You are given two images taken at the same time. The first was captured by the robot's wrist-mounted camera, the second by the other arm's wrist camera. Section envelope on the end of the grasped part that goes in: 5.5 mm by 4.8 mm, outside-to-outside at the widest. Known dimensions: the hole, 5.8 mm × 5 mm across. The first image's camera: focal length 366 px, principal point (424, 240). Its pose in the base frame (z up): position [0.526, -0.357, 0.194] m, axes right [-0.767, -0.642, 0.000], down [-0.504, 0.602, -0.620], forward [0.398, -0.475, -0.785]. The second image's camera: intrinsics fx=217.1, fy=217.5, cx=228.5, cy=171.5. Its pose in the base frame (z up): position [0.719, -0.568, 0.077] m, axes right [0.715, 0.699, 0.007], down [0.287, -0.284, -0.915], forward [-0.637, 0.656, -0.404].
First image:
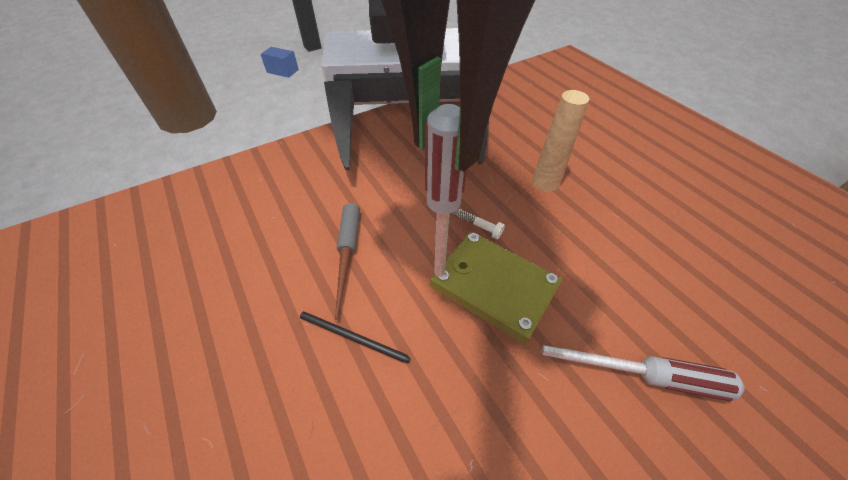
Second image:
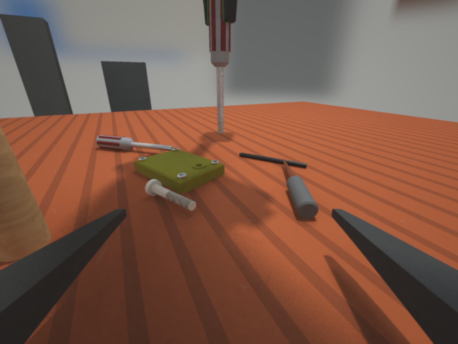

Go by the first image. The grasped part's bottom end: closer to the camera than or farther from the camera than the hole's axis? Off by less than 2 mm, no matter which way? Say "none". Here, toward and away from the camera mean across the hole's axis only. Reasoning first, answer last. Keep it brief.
The first image: tip at (439, 273), hole at (463, 265)
The second image: tip at (220, 132), hole at (199, 164)
Let g be the gap along the axis, d the offset away from the first image's camera, and s the offset to the right in the first image
s ≈ -12.6 mm
In the first image it looks -5.9 mm out along the axis: 0.57 g + 0.82 d + 0.04 s = -5.9
In the second image it looks 26.1 mm out along the axis: 0.93 g - 0.35 d + 0.13 s = 26.1
Solving: g = 21.7 mm, d = -21.6 mm
Answer: closer
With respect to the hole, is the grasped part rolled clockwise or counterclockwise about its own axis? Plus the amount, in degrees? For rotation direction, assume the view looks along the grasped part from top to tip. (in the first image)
Hard to tell from this view: somewhere between 29° clockwise and 3° counterclockwise. I'd look again from closer, or from another side.
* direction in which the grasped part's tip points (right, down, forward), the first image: [0.00, 0.62, 0.78]
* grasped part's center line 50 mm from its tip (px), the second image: (220, 67)
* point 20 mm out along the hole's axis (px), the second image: (197, 140)
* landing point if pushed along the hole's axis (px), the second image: (220, 157)
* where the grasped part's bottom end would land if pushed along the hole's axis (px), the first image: (438, 294)
